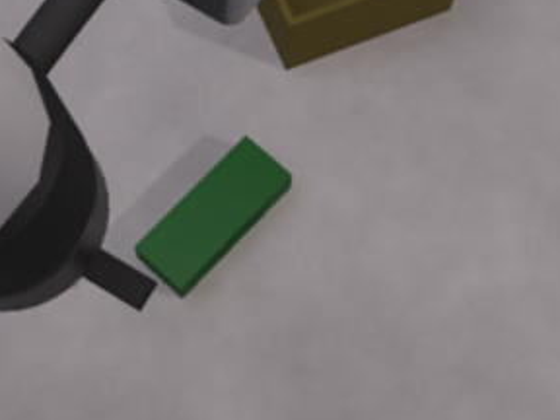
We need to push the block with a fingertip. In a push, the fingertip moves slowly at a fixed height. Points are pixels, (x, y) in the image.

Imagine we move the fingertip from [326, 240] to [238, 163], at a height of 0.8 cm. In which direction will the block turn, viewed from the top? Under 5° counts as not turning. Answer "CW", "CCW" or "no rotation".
CCW
